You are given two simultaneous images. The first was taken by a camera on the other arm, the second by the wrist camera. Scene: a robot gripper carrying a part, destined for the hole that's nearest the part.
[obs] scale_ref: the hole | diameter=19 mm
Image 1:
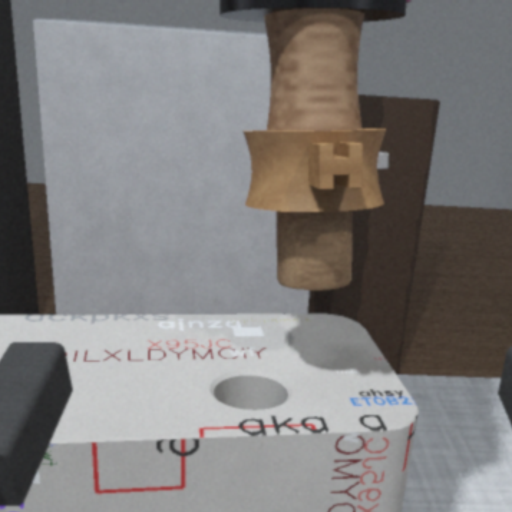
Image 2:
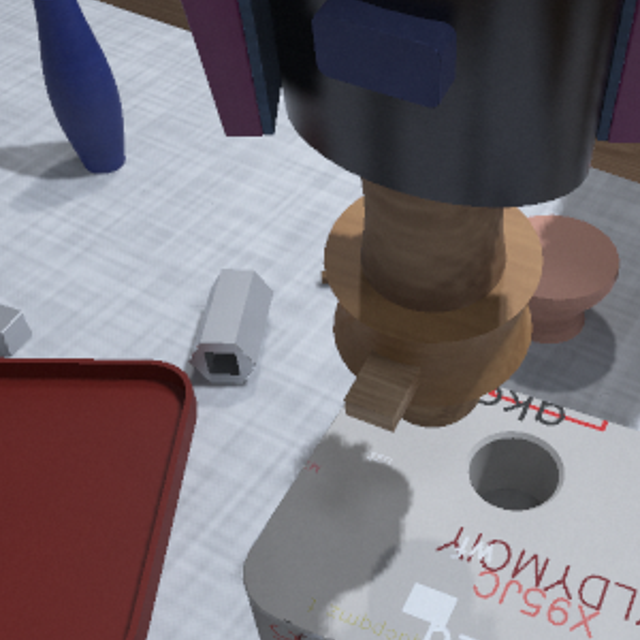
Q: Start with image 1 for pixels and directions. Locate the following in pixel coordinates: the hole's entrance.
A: (251, 389)
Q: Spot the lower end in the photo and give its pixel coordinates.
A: (314, 281)
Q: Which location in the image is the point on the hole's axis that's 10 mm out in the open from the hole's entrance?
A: (253, 353)
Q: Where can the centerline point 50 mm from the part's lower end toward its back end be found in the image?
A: (314, 68)
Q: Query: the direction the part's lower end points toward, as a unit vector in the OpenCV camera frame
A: [0.01, 0.95, 0.31]
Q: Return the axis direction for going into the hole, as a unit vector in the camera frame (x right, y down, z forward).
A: [-0.07, 0.91, 0.42]
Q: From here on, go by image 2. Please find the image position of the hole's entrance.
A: (514, 470)
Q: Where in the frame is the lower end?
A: (432, 387)
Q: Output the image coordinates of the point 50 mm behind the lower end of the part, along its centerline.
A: (434, 190)
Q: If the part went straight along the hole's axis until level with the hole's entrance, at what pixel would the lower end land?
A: (431, 471)
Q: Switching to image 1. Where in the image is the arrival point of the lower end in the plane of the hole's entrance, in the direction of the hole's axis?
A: (305, 374)
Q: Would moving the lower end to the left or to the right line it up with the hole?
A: Left
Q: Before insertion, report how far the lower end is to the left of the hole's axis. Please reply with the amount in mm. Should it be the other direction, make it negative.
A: -13.9
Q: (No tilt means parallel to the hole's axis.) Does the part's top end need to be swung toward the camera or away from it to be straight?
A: The top end needs to be swung toward the camera.
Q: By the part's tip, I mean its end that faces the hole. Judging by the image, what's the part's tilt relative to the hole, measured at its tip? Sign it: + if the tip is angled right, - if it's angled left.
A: 5°
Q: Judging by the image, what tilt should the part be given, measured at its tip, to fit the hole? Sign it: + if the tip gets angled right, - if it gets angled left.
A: -5°
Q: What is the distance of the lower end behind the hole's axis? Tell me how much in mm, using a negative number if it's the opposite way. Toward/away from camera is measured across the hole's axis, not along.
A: 10.1
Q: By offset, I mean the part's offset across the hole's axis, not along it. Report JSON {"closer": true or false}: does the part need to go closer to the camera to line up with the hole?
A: {"closer": true}
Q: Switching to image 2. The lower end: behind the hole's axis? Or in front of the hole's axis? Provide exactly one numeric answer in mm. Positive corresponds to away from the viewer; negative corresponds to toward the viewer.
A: -1.7
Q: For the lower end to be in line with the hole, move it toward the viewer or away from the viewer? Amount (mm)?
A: Away, 1.7 mm
